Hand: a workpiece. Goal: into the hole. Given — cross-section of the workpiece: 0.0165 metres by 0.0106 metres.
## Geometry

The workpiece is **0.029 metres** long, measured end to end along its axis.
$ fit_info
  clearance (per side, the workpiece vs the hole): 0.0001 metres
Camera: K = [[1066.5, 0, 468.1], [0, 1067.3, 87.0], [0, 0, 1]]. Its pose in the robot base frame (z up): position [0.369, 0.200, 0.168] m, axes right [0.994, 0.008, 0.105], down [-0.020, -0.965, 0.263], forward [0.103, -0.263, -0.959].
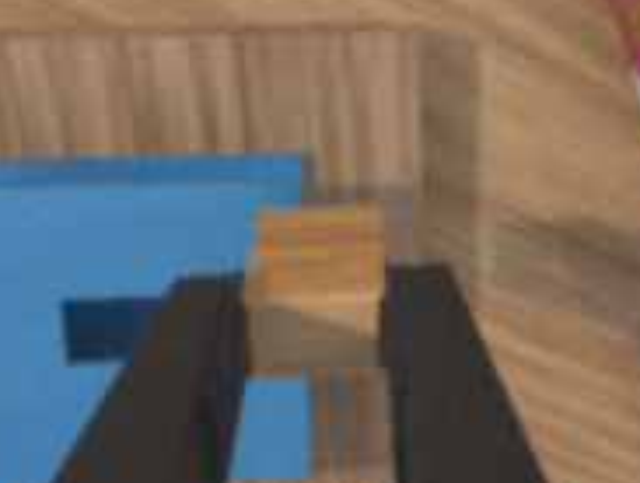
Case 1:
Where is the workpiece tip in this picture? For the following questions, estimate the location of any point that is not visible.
(321, 238)

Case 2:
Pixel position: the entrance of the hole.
(121, 331)

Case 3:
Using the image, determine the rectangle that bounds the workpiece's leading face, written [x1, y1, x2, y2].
[268, 208, 374, 269]

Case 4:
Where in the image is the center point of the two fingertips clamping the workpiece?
(316, 311)

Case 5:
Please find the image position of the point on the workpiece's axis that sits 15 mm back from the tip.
(318, 285)

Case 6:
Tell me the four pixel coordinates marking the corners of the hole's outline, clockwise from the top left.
(59, 300), (177, 295), (181, 361), (66, 367)

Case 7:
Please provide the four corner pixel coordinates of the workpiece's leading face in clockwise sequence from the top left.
(268, 213), (372, 208), (374, 264), (271, 269)

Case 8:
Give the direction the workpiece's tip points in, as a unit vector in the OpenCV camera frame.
[-0.11, -0.26, 0.96]

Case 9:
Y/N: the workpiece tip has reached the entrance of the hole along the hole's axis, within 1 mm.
no

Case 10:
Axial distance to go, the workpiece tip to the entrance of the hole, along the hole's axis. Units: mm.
6 mm

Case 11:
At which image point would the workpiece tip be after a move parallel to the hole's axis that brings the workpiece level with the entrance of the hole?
(322, 223)

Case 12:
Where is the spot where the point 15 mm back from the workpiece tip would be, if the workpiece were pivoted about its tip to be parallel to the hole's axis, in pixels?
(318, 285)

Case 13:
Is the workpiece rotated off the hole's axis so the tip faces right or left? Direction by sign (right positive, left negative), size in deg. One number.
0

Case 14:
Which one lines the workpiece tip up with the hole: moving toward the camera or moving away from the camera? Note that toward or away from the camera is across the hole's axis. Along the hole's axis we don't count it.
away

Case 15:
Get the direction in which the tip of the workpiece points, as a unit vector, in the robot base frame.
[0.00, 0.00, -1.00]

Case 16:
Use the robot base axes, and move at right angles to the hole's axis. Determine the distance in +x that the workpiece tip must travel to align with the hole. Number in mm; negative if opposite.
-30

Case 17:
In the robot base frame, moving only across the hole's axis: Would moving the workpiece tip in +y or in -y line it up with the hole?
-y

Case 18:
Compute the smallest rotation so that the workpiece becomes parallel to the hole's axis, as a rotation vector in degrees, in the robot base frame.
[0, 0, 0]

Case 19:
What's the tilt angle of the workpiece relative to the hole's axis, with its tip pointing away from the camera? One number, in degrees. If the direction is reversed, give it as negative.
0
